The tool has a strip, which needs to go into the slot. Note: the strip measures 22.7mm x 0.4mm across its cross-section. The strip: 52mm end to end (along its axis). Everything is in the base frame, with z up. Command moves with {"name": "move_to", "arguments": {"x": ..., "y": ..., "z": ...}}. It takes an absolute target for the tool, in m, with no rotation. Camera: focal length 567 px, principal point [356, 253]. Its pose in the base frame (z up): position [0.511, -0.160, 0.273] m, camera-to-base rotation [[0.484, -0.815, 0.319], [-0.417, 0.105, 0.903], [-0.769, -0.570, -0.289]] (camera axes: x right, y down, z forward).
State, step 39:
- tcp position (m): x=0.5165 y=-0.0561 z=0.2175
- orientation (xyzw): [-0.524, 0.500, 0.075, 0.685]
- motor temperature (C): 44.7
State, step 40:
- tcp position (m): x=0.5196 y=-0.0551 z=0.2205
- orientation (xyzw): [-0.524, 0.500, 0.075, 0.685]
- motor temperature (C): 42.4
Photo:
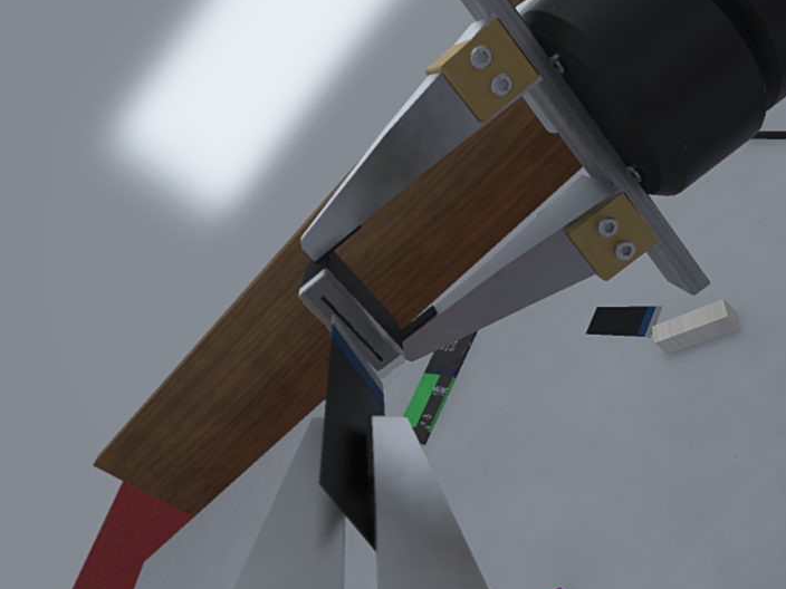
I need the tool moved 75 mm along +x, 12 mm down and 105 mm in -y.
{"name": "move_to", "arguments": {"x": 0.5946, "y": -0.1601, "z": 0.2085}}
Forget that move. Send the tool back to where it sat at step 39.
{"name": "move_to", "arguments": {"x": 0.5165, "y": -0.0561, "z": 0.2175}}
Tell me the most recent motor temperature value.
42.4 C
